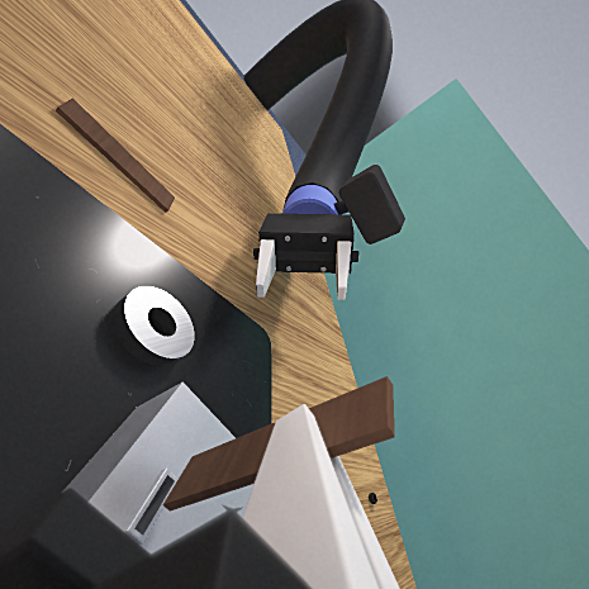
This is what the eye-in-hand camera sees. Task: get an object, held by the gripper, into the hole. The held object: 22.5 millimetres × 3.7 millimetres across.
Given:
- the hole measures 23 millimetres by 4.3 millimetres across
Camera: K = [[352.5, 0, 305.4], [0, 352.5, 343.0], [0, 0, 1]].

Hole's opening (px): (156, 503)
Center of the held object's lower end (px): (181, 482)
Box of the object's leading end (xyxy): [162, 456, 197, 511]
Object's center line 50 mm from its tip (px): (283, 444)
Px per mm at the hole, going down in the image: 2.8
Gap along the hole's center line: 10 mm
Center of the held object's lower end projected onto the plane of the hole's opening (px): (164, 488)
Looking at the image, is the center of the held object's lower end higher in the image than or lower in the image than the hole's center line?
Higher
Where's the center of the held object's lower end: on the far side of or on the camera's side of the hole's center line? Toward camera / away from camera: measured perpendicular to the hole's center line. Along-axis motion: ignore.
Far side
